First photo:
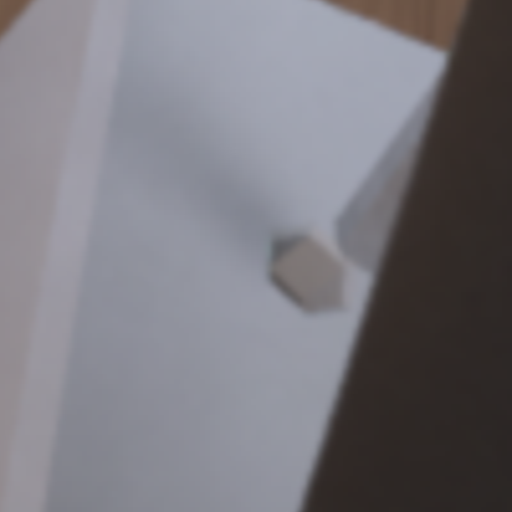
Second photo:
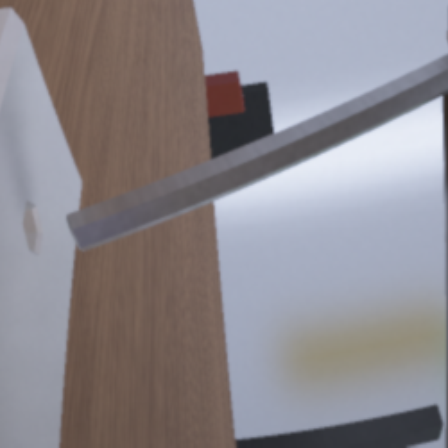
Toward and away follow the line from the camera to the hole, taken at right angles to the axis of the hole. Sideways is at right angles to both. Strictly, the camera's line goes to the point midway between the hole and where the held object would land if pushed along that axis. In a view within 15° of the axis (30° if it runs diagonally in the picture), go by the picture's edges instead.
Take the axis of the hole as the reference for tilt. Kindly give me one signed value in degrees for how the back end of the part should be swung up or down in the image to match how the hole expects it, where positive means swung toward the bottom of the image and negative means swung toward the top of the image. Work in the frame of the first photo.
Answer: +12.6°

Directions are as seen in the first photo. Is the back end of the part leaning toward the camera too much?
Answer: No

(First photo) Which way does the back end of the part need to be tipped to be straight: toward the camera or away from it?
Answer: The back end needs to be tipped toward the camera.

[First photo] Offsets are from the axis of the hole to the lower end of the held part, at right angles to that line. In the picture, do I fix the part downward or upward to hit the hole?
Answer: Fix it upward in the picture.

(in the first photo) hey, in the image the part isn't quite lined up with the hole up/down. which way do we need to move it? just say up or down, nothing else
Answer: up
